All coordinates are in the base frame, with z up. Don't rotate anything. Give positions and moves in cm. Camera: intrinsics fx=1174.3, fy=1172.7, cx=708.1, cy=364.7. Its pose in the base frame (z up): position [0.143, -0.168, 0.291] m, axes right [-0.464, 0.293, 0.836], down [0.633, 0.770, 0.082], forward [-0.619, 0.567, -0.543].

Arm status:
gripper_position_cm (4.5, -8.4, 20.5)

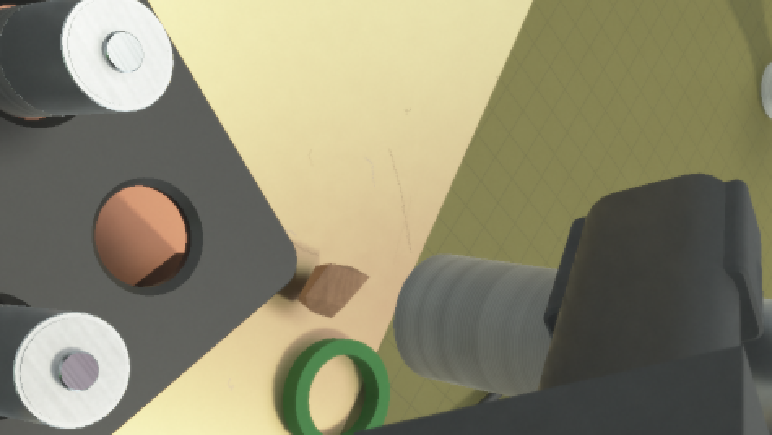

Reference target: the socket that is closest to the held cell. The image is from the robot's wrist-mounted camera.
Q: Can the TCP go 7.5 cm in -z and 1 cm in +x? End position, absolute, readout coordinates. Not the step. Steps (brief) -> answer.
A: Now at (4.5, -8.4, 20.5)
Move by (1.0, 0.0, -7.5)
x: 4.5 + 1.0 = 5.5
y: -8.4 + 0.0 = -8.4
z: 20.5 - 7.5 = 13.0
So: (5.5, -8.4, 13.0)
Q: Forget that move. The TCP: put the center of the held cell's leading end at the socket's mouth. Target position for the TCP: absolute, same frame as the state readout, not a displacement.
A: (3.4, -8.8, 12.2)
